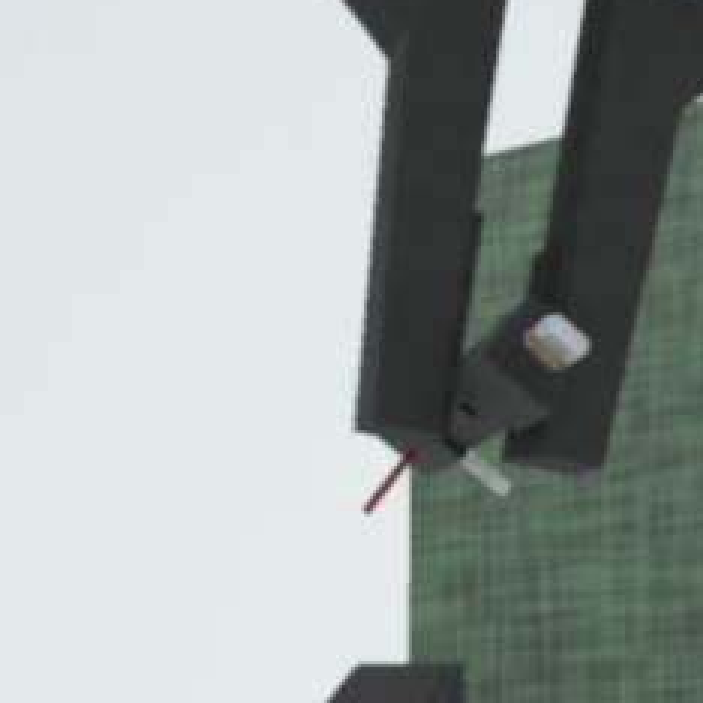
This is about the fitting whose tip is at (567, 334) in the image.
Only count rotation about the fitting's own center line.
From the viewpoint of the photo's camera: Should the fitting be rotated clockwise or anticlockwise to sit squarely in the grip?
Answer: Anticlockwise
